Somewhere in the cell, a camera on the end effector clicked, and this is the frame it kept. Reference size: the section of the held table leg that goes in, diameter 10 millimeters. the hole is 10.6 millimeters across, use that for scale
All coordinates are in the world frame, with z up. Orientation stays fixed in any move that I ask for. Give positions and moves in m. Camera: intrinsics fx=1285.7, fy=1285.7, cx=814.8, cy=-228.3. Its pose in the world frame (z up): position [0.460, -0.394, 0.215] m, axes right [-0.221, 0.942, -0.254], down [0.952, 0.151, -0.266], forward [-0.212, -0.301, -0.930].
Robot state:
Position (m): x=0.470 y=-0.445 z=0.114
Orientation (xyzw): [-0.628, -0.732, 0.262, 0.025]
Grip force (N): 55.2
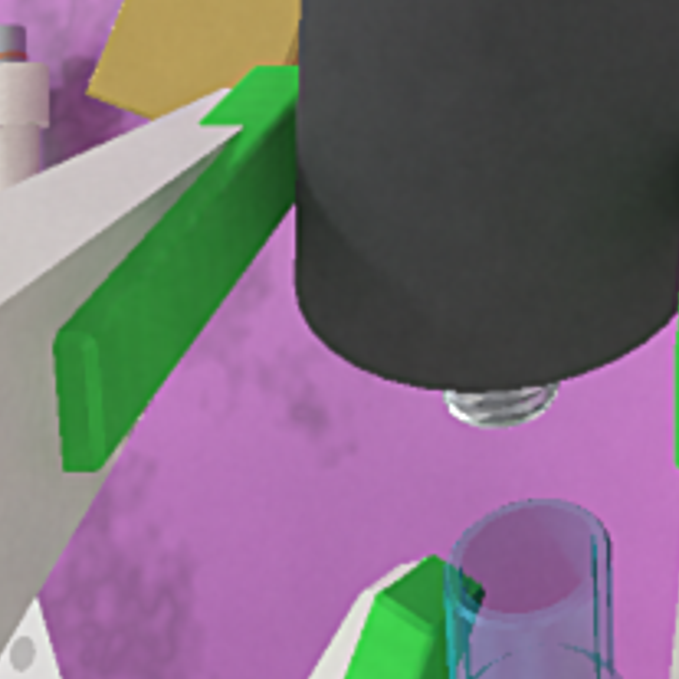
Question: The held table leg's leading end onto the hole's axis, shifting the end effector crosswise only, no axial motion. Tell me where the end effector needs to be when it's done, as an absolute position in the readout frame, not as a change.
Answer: x=0.473 y=-0.438 z=0.121
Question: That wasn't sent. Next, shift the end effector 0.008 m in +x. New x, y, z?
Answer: x=0.478 y=-0.445 z=0.114
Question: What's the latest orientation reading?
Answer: [-0.628, -0.732, 0.262, 0.025]
